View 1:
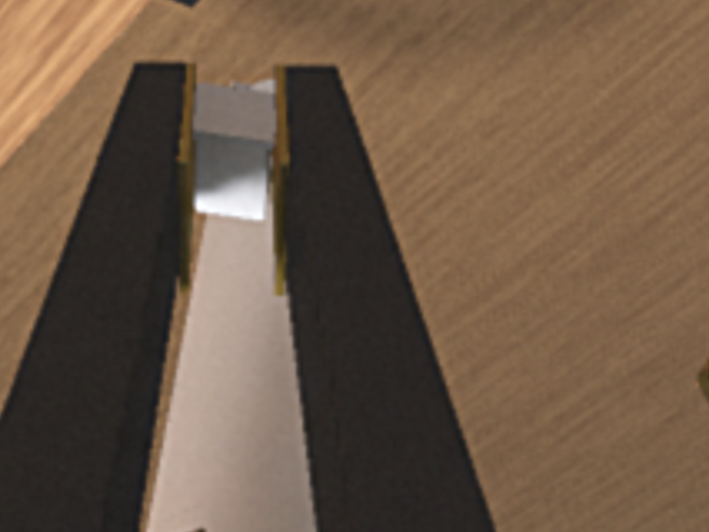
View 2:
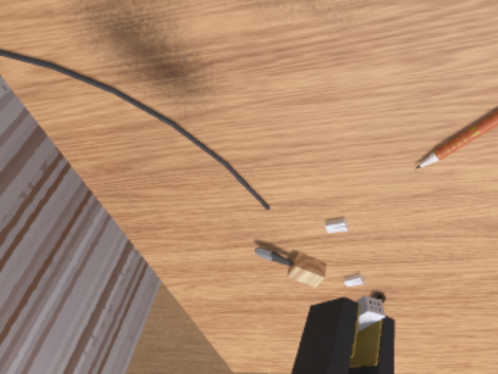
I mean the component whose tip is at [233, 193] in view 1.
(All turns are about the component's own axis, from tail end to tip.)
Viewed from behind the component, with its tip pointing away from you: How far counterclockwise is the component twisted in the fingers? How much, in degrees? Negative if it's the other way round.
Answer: -8
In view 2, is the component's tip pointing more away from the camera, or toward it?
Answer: Toward
